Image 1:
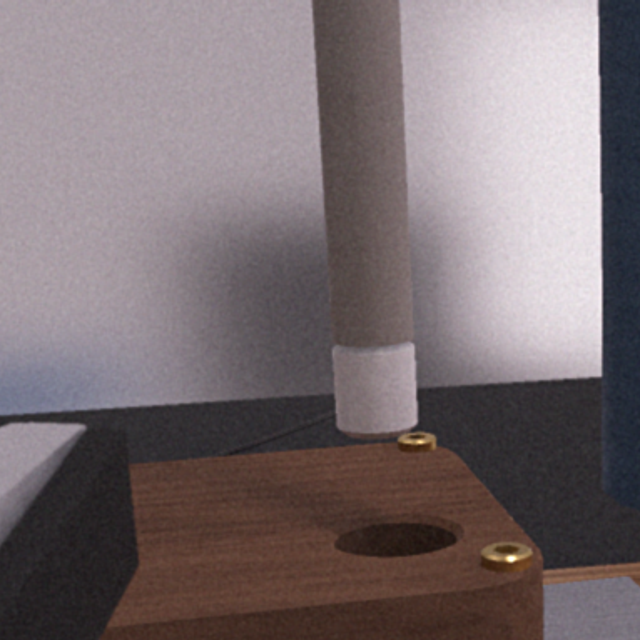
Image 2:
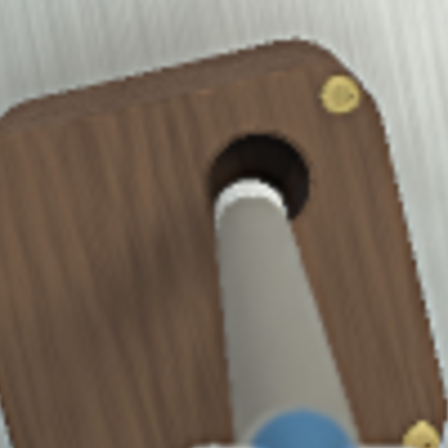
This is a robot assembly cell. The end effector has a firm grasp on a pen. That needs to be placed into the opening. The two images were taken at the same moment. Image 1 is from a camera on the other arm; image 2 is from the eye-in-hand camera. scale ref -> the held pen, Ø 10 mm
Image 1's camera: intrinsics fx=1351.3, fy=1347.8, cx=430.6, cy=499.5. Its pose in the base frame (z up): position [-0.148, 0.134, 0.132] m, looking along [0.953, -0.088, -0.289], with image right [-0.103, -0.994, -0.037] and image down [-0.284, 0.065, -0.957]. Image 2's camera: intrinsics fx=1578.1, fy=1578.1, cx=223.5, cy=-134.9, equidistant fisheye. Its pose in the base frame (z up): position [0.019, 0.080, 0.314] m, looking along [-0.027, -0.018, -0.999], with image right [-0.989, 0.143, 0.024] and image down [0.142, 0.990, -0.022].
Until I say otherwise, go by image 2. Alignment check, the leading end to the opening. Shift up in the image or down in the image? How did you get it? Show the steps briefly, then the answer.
Leading end at (249, 213), opening at (259, 185)
Gap along the axis ≈ 13.0 mm
Pushed straight in, it lands at (245, 197)
Its miss has a component of 11.5 px down in the image
Scale that way ≈ 6.47 px/mm
Offset = 11.5 / 6.47 = 1.8 mm
Answer: Up

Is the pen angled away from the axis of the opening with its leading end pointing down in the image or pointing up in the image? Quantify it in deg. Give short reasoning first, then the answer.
Leading end at (249, 213)
50 mm back along its center line: (267, 301)
If it were straight, that would be at (267, 301)
The difference has a component of 0.4 px down in the image
At about 8.56 px/mm, that's 0.4 / 8.56 = 0.0 mm
Its rear end leans asin(0.0 / 50) = 0° that way
Answer: 0°
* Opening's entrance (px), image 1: (395, 534)
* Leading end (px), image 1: (377, 431)
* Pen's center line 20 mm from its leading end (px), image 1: (369, 270)
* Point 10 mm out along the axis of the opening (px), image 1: (391, 458)
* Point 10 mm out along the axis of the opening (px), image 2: (262, 197)
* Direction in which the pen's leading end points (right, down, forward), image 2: [-0.02, 0.02, 1.00]
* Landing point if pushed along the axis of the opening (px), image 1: (382, 529)
